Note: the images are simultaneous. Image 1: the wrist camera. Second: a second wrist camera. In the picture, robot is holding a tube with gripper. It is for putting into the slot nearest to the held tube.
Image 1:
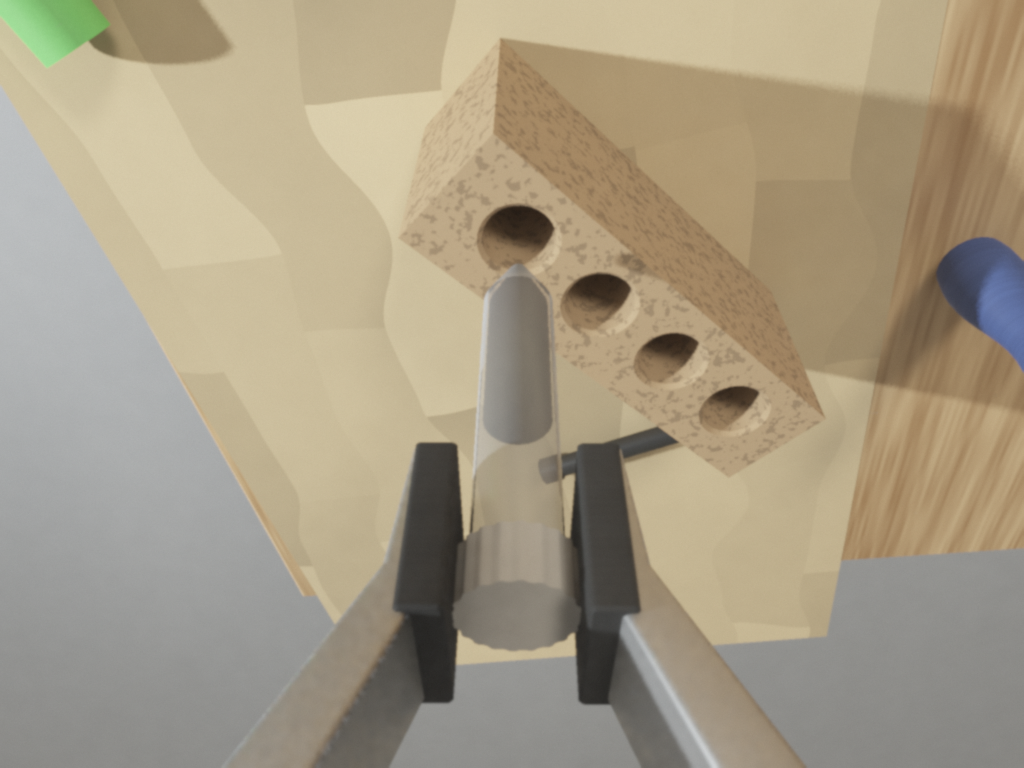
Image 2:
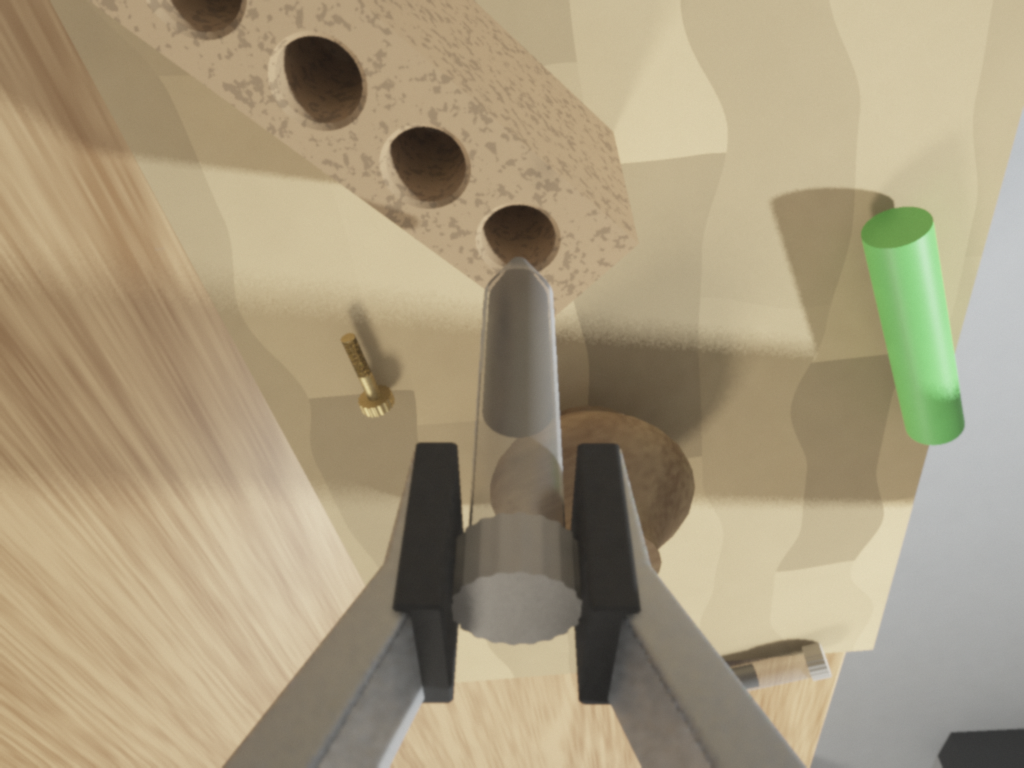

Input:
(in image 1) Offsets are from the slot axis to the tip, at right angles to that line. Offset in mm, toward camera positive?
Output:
-0.8 mm
